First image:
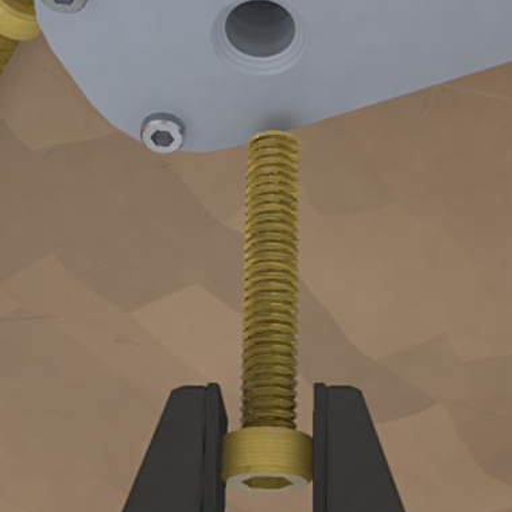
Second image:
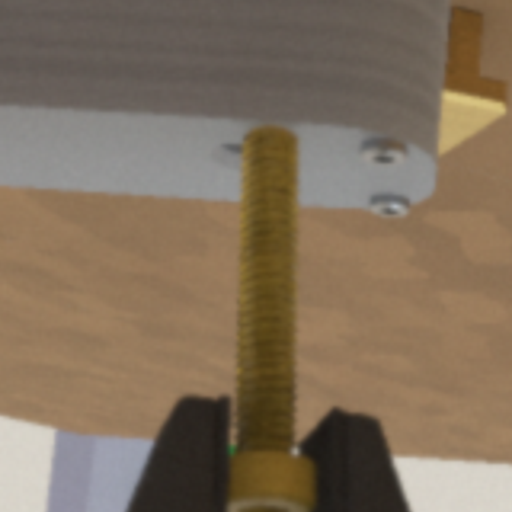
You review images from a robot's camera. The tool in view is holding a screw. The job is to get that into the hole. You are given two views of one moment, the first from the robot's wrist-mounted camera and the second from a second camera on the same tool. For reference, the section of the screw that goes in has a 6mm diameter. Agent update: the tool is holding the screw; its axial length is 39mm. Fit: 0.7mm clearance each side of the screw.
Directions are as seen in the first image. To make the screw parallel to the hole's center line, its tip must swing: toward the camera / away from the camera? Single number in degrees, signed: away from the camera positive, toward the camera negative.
+15
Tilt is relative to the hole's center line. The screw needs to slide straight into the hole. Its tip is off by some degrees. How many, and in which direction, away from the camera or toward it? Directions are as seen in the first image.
15 degrees, toward the camera.
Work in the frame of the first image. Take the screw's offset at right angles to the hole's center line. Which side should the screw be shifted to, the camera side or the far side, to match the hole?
The camera side, 13.0 mm.
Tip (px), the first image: (273, 143)
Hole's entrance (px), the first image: (260, 37)
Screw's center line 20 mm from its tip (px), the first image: (270, 306)
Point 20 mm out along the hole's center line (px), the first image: (255, 174)
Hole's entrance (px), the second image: (251, 158)
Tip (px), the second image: (270, 139)
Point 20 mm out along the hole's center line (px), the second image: (233, 332)
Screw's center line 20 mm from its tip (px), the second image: (267, 318)
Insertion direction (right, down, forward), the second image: [0.09, -0.99, 0.14]
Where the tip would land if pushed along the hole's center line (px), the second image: (272, 122)
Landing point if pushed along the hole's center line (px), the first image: (273, 132)
